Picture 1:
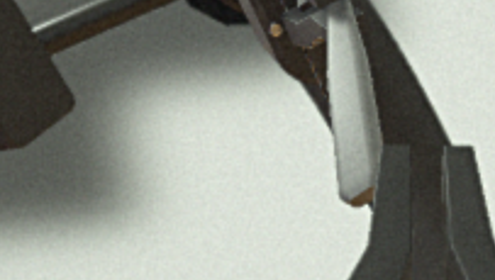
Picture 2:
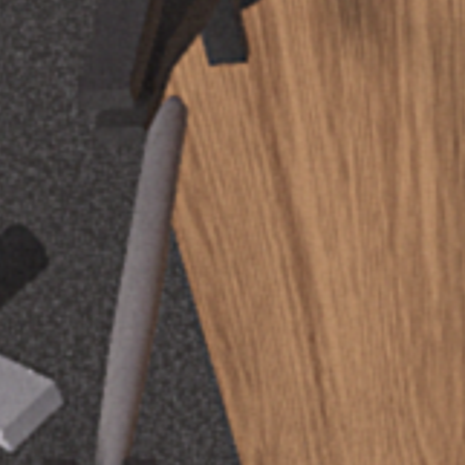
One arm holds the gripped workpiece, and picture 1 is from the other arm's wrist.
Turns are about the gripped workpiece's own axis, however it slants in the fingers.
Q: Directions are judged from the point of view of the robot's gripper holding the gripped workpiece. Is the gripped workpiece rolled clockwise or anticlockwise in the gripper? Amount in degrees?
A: clockwise, 17°

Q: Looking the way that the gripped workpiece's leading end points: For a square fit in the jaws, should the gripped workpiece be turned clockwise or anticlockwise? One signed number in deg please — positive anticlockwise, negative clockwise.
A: 17

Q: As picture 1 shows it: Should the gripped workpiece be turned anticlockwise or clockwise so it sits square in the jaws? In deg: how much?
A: clockwise, 17°
